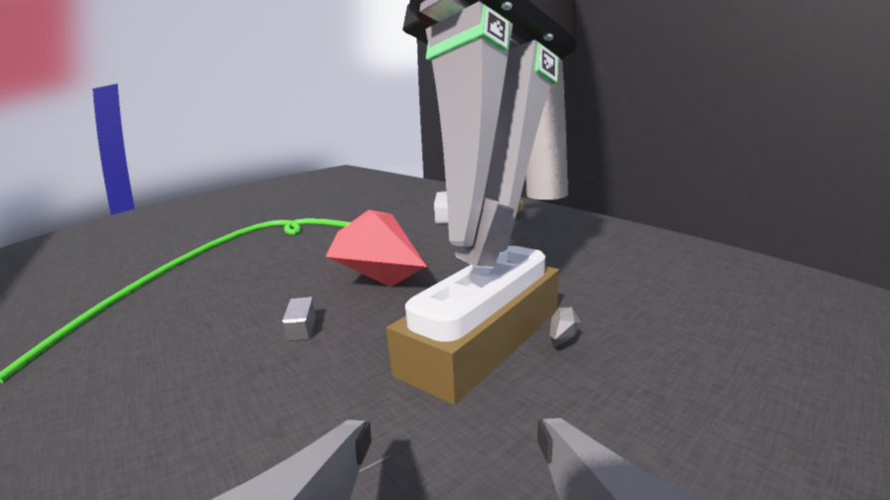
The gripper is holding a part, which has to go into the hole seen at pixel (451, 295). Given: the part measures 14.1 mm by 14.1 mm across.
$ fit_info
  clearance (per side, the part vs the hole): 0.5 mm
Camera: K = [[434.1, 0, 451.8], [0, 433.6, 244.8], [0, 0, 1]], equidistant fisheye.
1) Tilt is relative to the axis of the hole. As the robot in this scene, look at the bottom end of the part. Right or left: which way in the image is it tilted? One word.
left

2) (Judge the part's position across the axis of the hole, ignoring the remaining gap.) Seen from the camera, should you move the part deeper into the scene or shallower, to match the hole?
Shallower

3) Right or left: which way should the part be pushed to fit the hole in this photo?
It should be pushed to the left.

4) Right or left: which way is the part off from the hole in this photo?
It's off to the right.

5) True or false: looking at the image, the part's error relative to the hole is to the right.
True

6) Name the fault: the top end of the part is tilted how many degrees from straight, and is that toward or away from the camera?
10 degrees away from the camera

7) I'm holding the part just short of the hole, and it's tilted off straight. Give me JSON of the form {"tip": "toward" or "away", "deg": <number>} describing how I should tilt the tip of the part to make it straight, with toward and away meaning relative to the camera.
{"tip": "away", "deg": 10}

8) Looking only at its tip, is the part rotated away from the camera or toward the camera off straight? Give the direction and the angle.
Toward the camera, 10°
